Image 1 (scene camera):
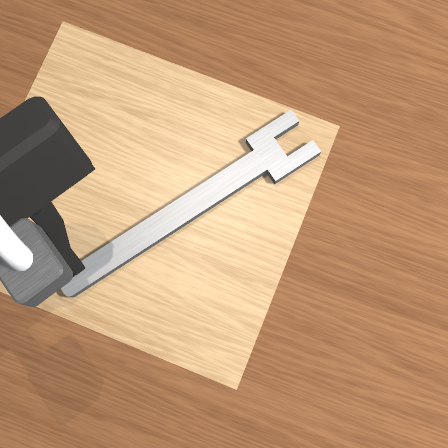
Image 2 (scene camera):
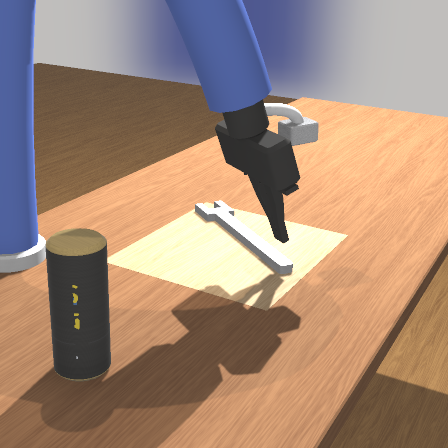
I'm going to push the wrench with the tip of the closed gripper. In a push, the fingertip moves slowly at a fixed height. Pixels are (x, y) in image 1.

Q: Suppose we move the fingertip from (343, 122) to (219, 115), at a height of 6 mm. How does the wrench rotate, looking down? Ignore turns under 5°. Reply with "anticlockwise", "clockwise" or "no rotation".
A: anticlockwise
